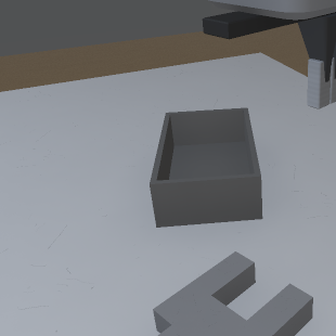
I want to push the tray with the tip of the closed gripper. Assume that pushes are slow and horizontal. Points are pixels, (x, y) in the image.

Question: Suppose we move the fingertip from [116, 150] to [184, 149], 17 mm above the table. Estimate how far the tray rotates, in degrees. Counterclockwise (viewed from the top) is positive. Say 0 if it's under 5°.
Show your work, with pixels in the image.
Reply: In the image, it goes mostly right.
The center of mass is at [208, 164]. Projected to the push's height, it's at [208, 159].
The push's line passes above the center of mass.
Pushing right, above the center of mass, turns it clockwise.
Answer: -13
